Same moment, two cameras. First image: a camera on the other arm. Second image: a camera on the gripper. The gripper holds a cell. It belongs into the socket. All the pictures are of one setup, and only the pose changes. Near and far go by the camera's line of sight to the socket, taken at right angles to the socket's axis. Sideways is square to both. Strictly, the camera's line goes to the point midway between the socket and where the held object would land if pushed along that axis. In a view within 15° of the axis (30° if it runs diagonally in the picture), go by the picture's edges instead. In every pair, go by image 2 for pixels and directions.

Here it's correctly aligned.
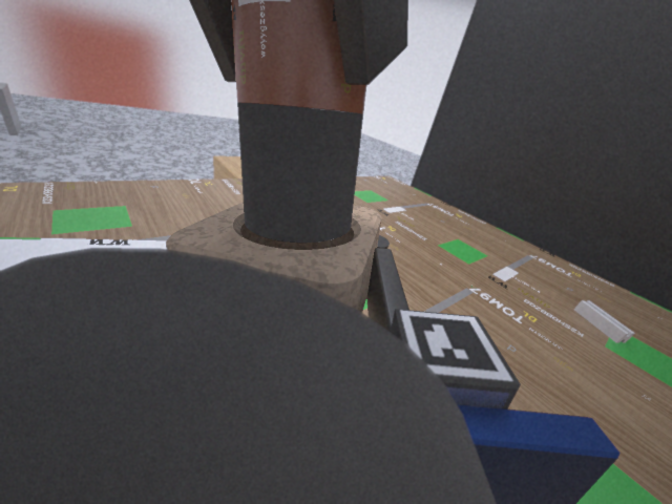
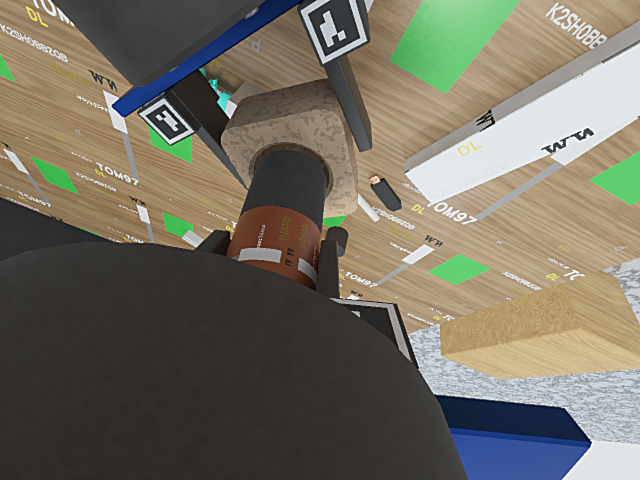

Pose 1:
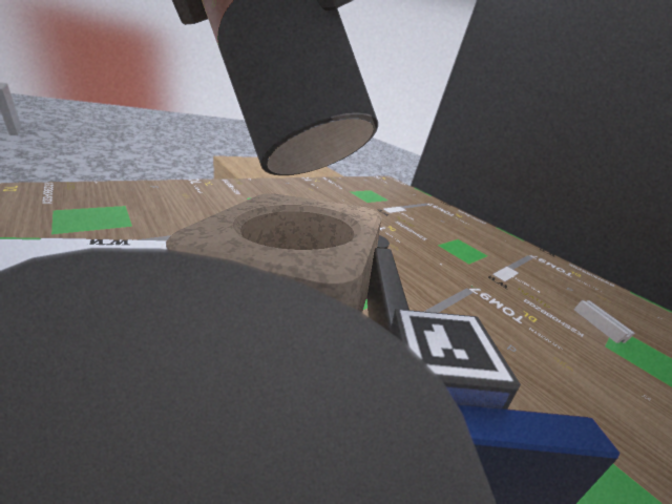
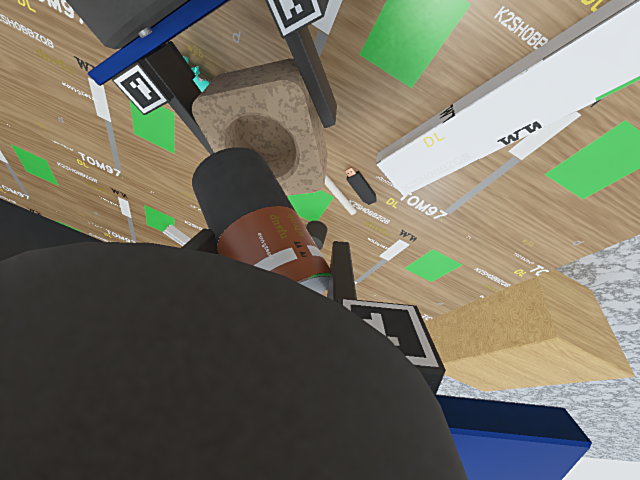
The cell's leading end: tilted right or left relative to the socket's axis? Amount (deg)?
Left, 33.9 degrees
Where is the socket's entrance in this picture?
(259, 152)
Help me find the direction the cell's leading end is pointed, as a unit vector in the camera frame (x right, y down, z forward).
[-0.48, -0.77, 0.42]

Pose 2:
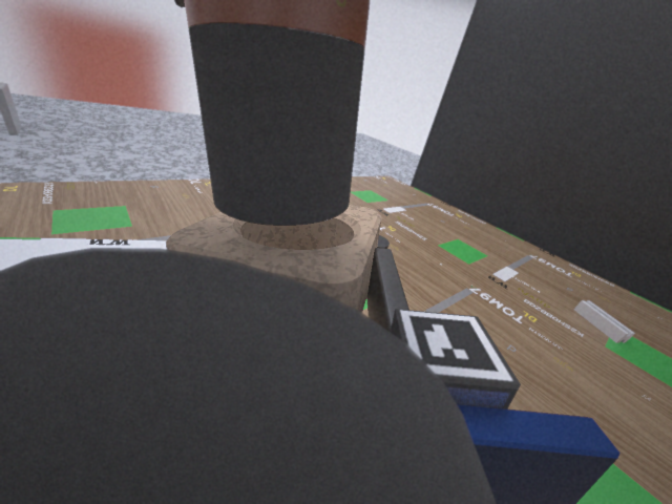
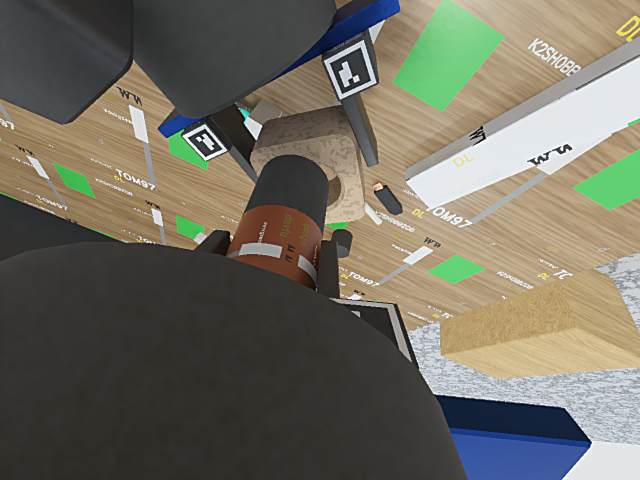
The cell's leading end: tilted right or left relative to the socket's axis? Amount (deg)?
Right, 2.3 degrees
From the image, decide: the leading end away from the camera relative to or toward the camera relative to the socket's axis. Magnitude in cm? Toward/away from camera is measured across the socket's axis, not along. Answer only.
Toward, 1.26 cm
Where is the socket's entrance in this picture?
(308, 190)
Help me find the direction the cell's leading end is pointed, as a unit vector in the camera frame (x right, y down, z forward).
[0.11, -0.75, 0.65]

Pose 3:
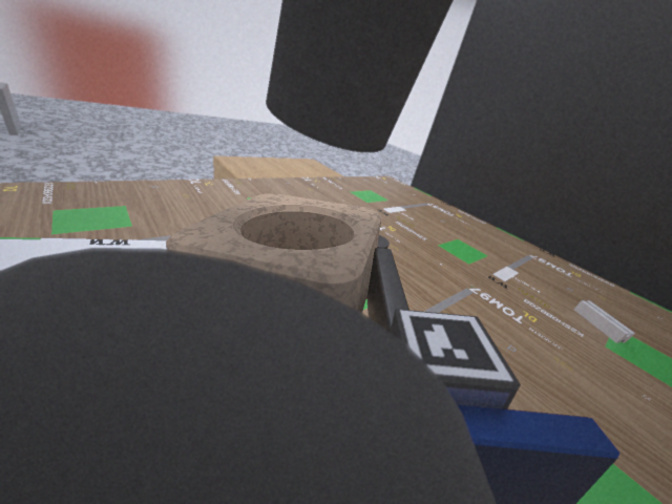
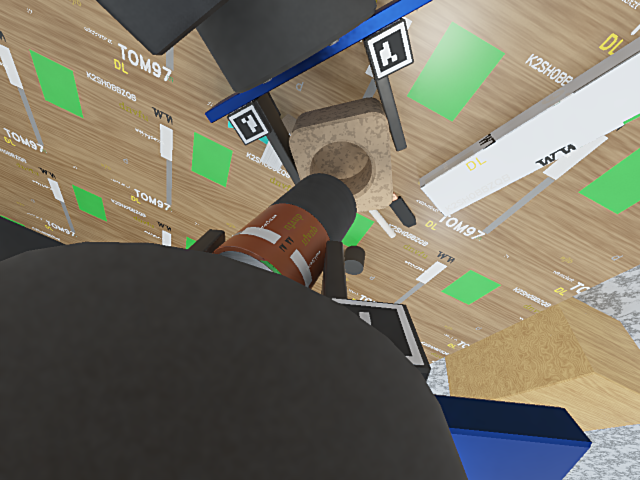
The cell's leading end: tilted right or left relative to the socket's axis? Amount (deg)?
Right, 20.1 degrees
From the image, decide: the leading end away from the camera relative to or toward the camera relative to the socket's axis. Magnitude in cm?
Away, 0.15 cm
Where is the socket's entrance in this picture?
(340, 173)
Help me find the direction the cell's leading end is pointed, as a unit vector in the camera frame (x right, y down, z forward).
[0.41, -0.53, 0.74]

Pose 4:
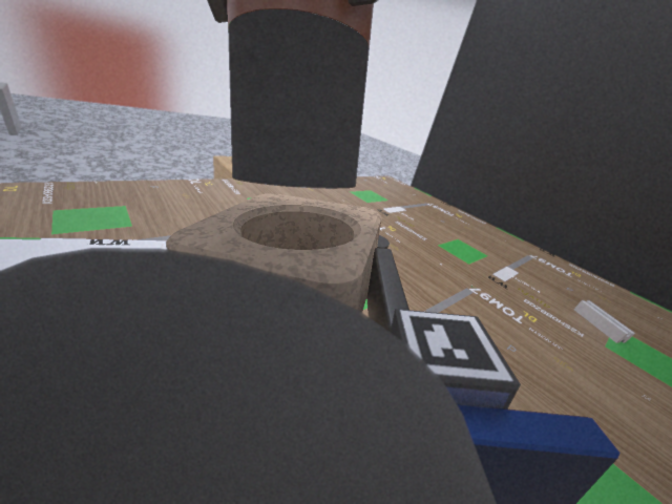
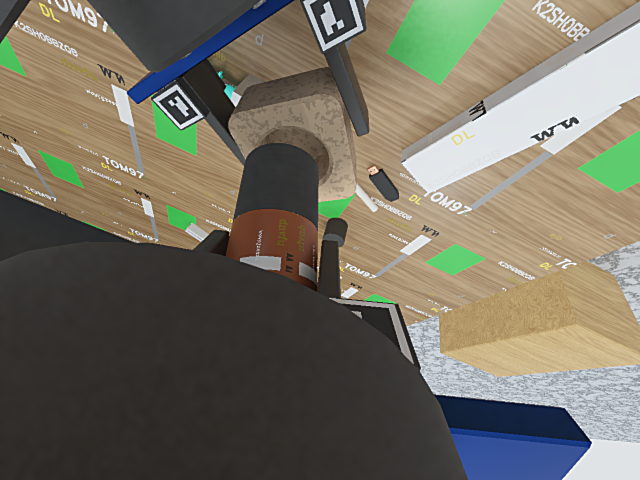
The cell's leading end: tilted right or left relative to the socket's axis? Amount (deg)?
Left, 5.8 degrees
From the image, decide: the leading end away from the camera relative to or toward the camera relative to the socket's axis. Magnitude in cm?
Toward, 0.49 cm
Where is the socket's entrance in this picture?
(293, 162)
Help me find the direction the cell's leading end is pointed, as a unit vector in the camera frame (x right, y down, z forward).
[0.01, -0.87, 0.50]

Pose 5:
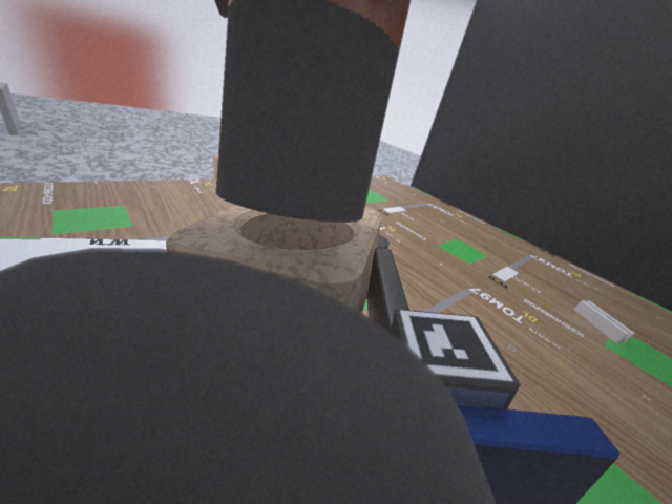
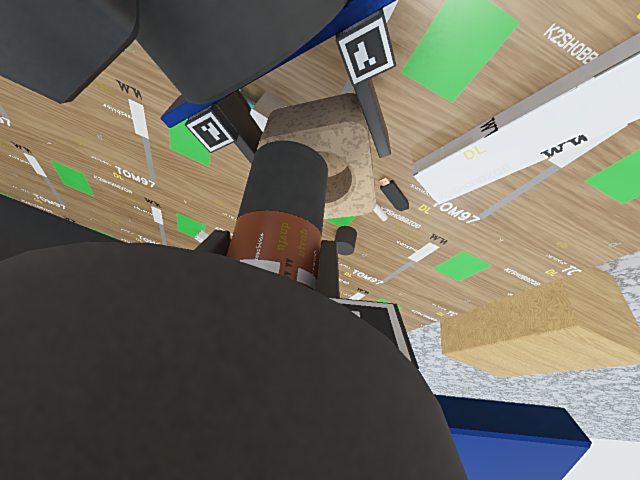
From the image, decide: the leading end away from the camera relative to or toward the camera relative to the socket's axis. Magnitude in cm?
Toward, 1.59 cm
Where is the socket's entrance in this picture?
(317, 182)
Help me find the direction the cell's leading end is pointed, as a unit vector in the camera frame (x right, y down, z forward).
[0.10, -0.89, 0.45]
